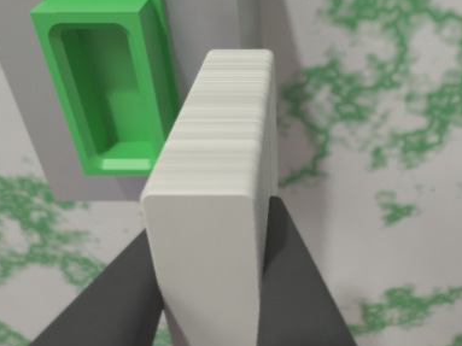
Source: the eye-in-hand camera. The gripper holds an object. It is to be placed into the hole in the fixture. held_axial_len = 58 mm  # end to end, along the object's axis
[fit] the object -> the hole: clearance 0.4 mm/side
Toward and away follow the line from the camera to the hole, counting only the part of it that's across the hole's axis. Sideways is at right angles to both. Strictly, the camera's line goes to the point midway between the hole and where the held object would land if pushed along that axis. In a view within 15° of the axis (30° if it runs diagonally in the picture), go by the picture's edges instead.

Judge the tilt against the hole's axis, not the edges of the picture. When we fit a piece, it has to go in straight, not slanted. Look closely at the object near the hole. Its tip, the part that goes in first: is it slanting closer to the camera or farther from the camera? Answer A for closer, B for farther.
B
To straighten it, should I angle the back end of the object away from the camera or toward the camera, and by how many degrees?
Away from the camera, 4 degrees
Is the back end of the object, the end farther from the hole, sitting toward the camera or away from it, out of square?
Toward the camera
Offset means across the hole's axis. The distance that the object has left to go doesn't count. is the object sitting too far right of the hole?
yes
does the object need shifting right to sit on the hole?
no
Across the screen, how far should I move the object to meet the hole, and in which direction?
31 mm to the left
